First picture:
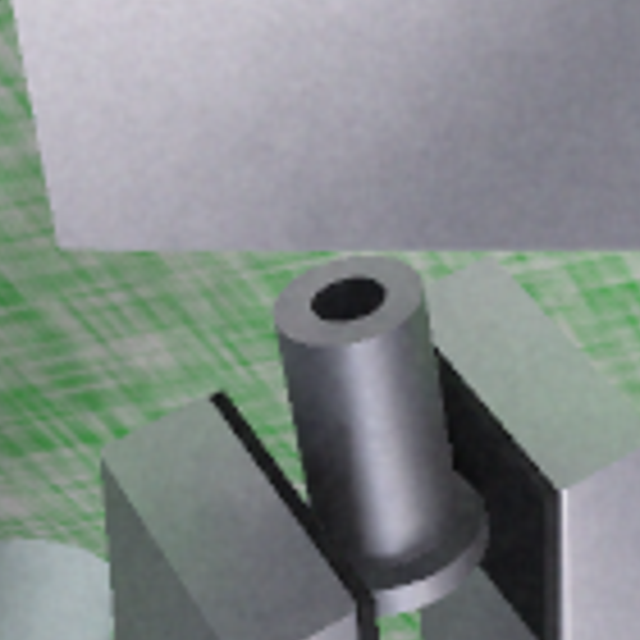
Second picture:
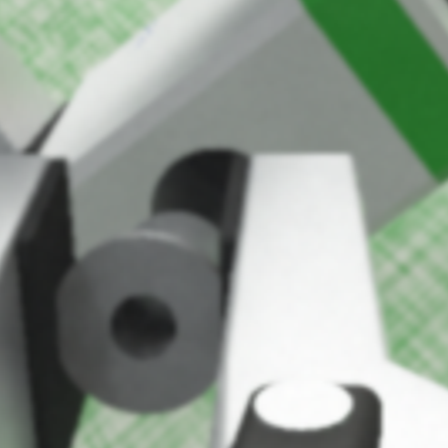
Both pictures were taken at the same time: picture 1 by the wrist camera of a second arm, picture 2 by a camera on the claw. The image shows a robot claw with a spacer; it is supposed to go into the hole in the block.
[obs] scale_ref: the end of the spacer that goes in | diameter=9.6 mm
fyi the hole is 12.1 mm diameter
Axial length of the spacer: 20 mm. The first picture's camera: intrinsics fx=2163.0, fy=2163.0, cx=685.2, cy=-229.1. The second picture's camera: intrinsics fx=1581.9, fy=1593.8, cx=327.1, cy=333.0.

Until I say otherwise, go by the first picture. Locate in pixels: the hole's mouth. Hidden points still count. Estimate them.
(375, 143)
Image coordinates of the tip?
(348, 299)
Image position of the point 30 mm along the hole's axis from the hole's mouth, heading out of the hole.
(407, 488)
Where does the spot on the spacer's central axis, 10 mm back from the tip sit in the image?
(371, 427)
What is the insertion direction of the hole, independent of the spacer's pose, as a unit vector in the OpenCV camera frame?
[0.00, -0.87, -0.50]
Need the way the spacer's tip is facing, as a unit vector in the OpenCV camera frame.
[-0.09, -0.93, -0.37]
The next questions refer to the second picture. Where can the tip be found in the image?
(176, 269)
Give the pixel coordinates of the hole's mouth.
(217, 212)
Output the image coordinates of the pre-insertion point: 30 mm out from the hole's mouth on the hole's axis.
(185, 352)
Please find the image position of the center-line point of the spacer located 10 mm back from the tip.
(161, 296)
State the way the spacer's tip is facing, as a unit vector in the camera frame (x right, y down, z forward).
[0.03, -0.24, 0.97]
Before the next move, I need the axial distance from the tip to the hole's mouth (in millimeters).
12
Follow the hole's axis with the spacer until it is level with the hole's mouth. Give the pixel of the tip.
(190, 220)
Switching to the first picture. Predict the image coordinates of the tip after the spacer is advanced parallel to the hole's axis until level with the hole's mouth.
(333, 152)
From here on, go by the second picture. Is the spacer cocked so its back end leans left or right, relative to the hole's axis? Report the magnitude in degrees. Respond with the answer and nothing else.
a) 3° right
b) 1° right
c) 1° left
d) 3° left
d
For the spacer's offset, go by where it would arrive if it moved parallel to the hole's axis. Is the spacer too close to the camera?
No.
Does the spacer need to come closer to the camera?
Yes.
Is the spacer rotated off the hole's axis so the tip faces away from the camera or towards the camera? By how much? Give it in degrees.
9° away
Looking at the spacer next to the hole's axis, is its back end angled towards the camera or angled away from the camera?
Towards
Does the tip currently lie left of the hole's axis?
Yes
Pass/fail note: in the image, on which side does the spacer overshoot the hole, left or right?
Left
